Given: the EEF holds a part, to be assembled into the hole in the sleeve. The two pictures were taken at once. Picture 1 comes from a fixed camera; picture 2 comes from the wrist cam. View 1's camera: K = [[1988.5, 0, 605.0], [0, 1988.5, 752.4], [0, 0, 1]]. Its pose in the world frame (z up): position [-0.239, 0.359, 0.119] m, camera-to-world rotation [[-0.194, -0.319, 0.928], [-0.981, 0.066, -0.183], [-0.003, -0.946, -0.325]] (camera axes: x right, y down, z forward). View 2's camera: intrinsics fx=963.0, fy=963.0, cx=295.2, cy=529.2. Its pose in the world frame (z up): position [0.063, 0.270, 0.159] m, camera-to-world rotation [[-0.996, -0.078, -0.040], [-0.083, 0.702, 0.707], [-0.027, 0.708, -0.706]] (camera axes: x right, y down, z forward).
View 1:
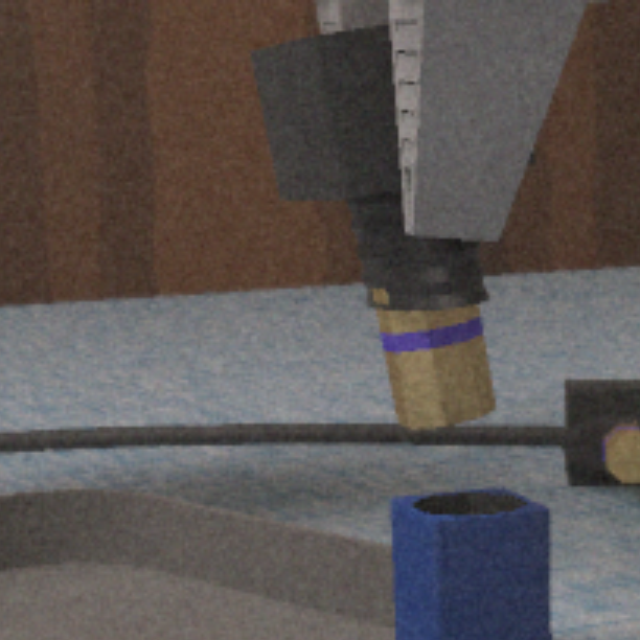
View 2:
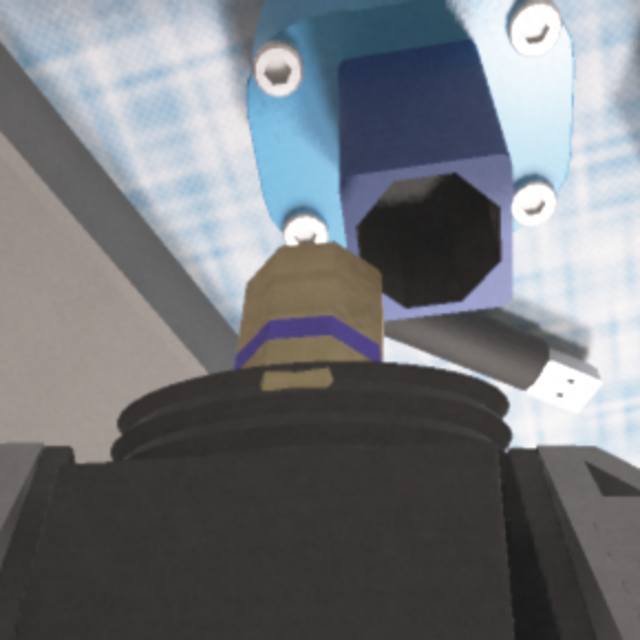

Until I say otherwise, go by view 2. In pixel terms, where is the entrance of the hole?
(429, 244)
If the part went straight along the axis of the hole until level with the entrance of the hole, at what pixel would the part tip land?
(317, 245)
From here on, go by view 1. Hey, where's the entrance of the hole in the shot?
(469, 504)
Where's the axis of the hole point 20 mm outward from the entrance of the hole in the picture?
(465, 365)
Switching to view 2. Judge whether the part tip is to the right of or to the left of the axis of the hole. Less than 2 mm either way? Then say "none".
left
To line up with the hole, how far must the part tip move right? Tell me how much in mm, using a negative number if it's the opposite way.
+12.6
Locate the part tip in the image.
(316, 295)
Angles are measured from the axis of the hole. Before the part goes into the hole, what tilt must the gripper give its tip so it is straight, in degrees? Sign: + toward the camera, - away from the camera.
-8°
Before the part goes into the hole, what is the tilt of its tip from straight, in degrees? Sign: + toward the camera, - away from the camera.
+8°
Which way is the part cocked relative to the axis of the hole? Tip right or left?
right
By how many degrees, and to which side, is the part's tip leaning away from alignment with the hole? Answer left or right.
3 degrees, right
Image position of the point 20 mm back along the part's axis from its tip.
(306, 436)
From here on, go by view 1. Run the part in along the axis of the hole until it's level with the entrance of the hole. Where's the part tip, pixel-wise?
(449, 487)
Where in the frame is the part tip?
(447, 418)
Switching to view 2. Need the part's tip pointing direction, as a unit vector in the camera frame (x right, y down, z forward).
[0.06, -0.80, 0.59]
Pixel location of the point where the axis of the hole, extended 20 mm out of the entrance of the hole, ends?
(443, 346)
